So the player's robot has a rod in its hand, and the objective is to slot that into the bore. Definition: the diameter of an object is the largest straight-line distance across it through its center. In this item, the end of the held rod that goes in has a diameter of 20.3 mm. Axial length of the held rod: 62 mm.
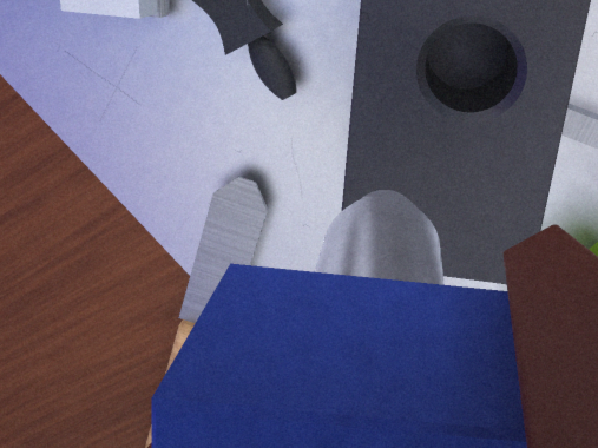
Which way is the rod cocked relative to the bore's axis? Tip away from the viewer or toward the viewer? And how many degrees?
away, 2°

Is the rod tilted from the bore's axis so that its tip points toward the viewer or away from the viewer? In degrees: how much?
away, 2°
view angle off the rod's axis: 28°
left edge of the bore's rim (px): (424,69)
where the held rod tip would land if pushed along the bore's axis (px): (396,158)
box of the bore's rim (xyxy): [424, 24, 518, 115]
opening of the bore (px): (471,70)

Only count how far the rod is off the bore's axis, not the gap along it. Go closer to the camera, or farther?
Closer.

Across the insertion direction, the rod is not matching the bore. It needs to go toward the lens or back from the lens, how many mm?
Toward the lens, 23 mm.
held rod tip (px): (384,217)
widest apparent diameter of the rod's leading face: 61 px
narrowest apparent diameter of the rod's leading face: 55 px

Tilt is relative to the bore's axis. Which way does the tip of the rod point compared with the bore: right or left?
Left

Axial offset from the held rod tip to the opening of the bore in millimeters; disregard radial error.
Hard to tell when looking along the axis: roughly 25 to 38 mm. A look from the side would help.
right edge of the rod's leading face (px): (415,218)
